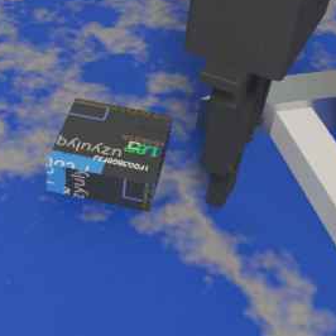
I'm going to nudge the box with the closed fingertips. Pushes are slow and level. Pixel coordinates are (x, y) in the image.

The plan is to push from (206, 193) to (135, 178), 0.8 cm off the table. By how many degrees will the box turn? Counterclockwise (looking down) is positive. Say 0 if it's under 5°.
-16
